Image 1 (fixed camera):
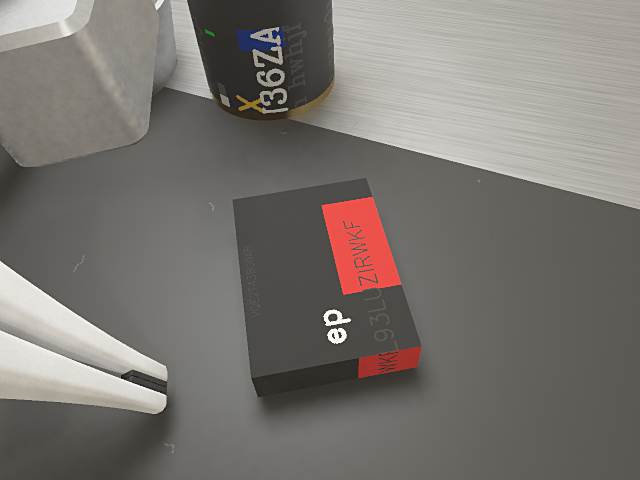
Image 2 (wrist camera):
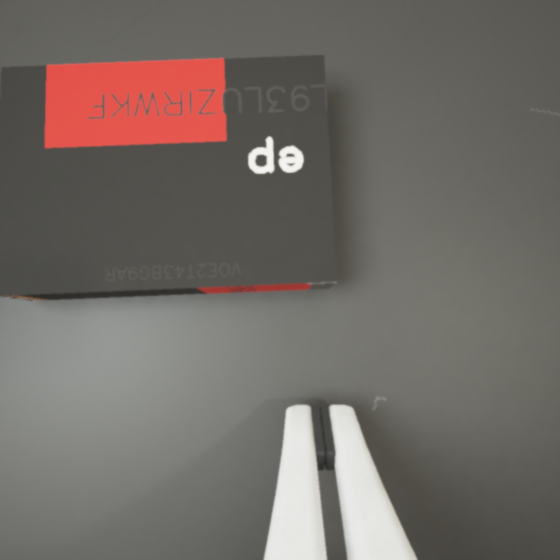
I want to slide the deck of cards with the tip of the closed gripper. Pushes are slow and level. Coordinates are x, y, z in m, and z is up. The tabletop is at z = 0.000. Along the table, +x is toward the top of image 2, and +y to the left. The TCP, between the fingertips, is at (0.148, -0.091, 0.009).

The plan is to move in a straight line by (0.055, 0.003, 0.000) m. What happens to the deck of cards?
It slides, and turns counterclockwise by about 20° (seen from above).

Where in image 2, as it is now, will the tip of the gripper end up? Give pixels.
(307, 203)

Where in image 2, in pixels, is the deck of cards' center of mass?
(172, 182)
